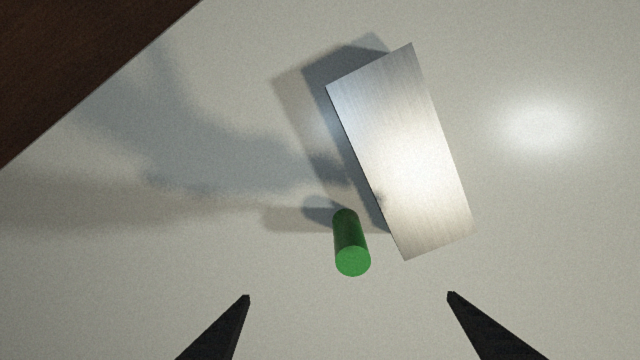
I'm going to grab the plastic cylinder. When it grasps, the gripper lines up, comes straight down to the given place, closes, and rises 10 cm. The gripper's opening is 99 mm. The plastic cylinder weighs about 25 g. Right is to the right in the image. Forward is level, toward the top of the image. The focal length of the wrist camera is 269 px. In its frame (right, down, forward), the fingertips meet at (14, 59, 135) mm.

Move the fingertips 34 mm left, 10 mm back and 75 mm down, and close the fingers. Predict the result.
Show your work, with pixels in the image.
Open fingertips: (232, 241) and (358, 238)
Their height above the table: 31 mm
Way in: a finger hits the plastic cylinder at (364, 258).
Answer: A finger hits the plastic cylinder on the way in.
